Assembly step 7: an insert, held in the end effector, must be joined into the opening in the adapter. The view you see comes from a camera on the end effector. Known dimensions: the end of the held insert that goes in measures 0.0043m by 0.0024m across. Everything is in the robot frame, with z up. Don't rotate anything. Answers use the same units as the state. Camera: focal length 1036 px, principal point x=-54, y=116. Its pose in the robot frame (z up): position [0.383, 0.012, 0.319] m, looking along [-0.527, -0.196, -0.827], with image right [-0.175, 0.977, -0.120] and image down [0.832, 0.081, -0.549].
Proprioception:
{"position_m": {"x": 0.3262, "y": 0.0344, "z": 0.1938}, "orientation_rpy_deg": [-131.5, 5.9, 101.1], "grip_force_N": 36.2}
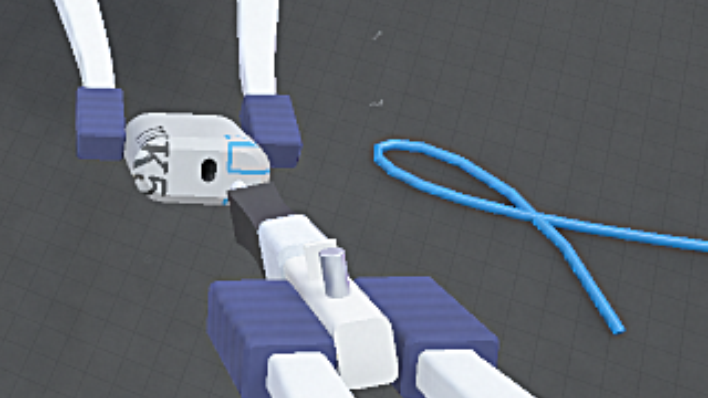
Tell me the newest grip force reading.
36.2 N

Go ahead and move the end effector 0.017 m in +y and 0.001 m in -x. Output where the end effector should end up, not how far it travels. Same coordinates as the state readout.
{"x": 0.3252, "y": 0.0514, "z": 0.1938}

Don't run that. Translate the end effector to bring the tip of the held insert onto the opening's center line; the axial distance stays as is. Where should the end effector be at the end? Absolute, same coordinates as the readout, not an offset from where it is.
{"x": 0.3285, "y": 0.0346, "z": 0.1916}
